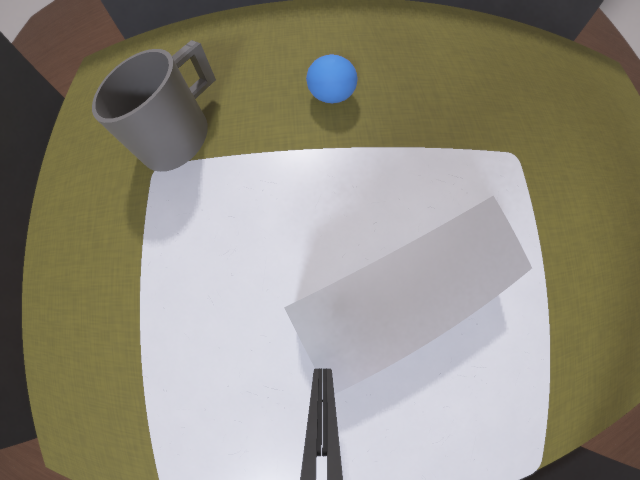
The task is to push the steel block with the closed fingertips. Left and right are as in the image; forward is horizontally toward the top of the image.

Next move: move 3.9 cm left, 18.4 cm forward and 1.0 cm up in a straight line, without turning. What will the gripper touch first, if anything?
Nothing
